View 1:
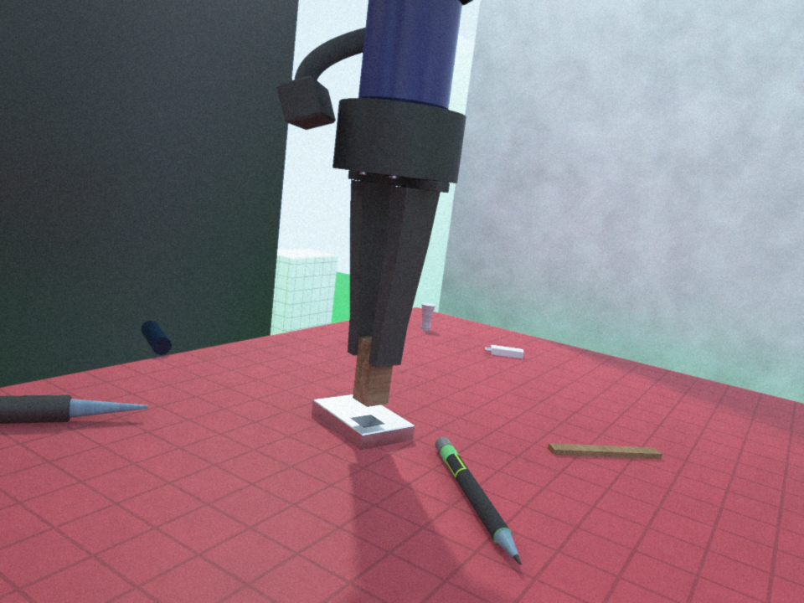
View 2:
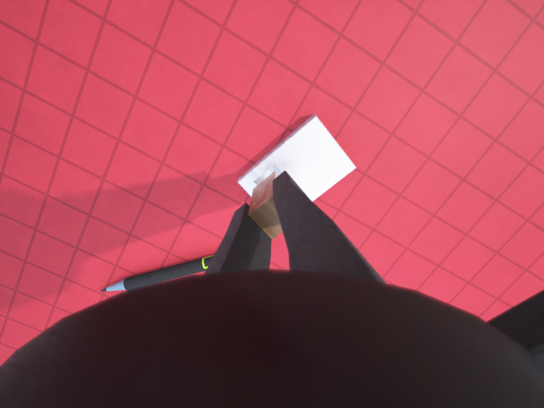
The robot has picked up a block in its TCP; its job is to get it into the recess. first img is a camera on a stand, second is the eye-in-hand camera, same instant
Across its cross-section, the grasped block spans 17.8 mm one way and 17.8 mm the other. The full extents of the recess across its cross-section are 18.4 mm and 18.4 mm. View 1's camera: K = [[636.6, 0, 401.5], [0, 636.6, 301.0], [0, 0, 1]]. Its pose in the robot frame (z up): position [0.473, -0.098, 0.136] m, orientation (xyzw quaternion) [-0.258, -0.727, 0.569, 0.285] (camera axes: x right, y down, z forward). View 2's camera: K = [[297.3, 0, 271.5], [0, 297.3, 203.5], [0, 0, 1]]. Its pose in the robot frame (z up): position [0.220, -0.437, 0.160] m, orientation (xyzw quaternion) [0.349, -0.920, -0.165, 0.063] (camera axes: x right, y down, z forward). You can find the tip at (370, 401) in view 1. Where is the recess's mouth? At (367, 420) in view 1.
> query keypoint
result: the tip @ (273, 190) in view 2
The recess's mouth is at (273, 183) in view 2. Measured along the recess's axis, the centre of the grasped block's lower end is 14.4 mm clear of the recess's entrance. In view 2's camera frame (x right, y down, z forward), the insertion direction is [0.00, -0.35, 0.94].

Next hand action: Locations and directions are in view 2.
It's lined up and straight, so push it straight in.
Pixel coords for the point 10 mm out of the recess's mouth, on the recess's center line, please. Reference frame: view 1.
(369, 407)
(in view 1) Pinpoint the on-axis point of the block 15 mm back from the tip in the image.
(372, 380)
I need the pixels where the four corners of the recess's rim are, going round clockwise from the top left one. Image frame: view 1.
(349, 417), (371, 414), (386, 424), (363, 427)
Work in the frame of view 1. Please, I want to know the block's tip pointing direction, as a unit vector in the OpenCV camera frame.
[-0.12, 0.97, 0.19]
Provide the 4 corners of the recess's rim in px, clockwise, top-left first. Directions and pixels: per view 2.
(253, 181), (274, 164), (292, 184), (271, 201)
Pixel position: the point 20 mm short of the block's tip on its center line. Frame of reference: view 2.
(273, 200)
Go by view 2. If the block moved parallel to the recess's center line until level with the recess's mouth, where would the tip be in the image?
(273, 183)
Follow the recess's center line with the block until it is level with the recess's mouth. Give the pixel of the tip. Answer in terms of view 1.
(367, 421)
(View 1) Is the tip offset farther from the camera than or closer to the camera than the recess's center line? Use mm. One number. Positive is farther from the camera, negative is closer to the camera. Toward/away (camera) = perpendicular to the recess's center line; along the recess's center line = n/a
0
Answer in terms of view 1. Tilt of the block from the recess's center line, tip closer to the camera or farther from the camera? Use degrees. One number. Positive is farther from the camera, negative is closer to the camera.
0
